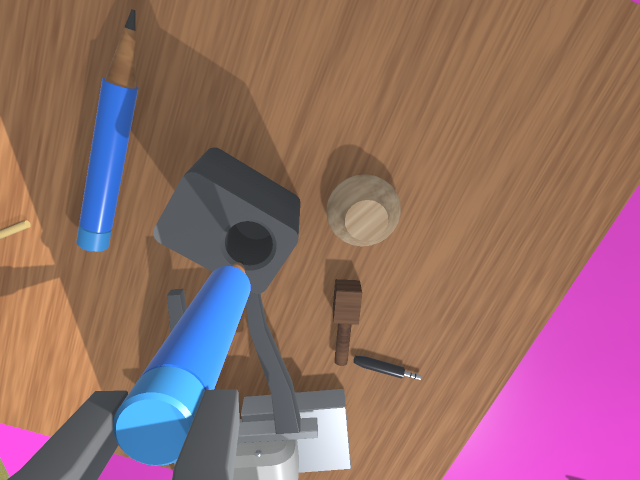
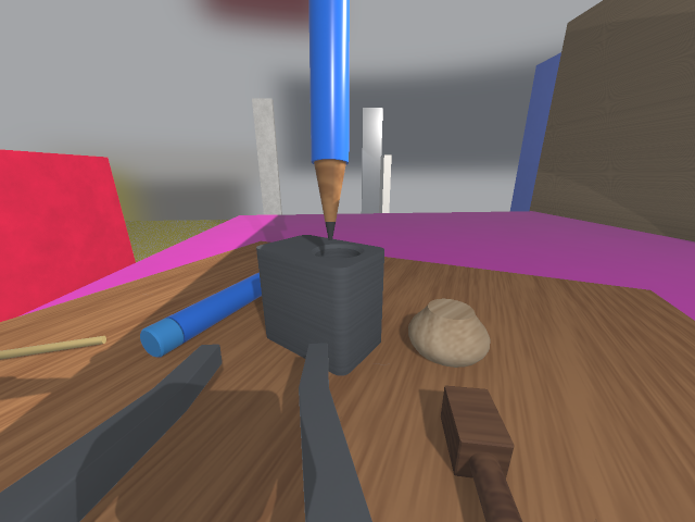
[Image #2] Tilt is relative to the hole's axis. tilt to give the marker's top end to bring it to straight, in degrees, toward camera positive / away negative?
+9°

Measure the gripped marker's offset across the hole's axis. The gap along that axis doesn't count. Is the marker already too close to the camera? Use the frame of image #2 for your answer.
Yes

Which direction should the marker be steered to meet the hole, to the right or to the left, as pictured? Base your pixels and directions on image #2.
It should be steered to the right.

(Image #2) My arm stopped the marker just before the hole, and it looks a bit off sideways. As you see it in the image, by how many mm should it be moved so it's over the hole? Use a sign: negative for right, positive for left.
-3.6 mm

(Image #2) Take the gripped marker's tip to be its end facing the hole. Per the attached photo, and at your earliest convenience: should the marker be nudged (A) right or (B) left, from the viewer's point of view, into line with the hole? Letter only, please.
A
